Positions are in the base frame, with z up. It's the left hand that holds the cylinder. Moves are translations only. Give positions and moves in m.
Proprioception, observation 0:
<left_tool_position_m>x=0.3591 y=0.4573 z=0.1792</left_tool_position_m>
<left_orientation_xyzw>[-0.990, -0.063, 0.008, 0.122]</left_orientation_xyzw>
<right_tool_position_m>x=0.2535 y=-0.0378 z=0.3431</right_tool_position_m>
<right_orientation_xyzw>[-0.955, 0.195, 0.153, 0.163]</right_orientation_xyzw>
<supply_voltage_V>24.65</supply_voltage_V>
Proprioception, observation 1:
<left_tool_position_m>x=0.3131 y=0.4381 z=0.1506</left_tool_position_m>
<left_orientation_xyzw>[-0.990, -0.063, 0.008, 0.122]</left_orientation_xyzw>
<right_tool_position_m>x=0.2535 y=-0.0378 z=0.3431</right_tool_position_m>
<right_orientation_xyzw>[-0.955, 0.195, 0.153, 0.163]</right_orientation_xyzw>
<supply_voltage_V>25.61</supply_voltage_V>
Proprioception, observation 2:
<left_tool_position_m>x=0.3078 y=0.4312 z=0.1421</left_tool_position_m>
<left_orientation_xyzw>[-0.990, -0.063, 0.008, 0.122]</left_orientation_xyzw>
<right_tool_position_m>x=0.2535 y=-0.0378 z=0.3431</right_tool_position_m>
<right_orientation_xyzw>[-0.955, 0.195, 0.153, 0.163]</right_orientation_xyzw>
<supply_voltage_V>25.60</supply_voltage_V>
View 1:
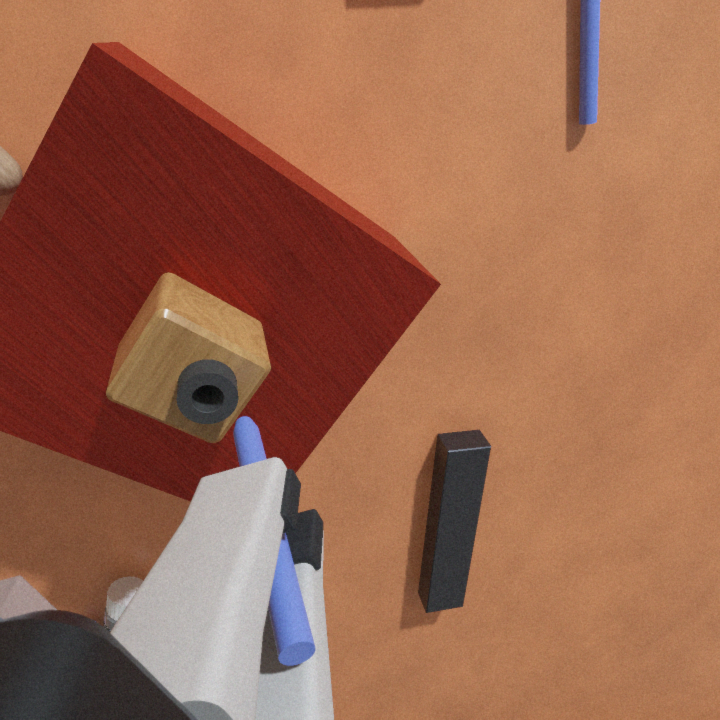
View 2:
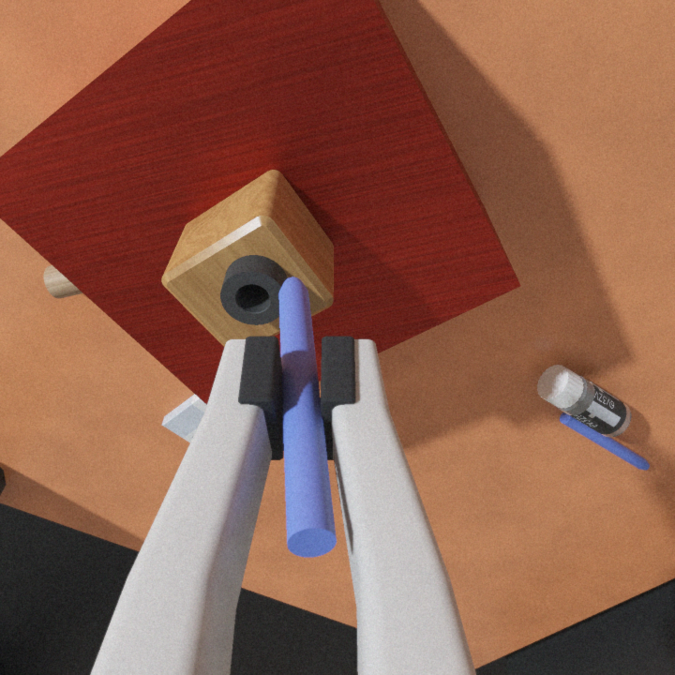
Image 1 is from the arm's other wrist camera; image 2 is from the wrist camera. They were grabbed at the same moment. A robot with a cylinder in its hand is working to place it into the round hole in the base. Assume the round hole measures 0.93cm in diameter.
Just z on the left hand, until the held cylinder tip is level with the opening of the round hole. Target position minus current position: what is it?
x=0.0000 y=0.0000 z=-0.0025

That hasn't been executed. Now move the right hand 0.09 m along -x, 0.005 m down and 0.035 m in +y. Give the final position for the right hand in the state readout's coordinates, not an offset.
x=0.1635 y=-0.0028 z=0.3381
